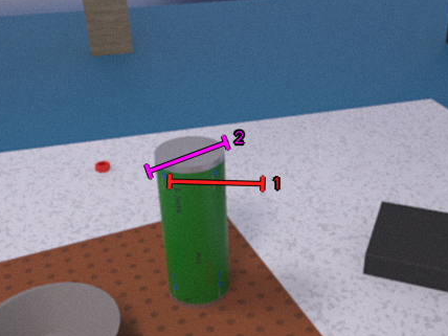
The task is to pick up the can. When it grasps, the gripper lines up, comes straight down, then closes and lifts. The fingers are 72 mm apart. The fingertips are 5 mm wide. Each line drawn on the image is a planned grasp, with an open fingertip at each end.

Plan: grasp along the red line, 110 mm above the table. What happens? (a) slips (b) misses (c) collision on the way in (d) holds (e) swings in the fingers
c
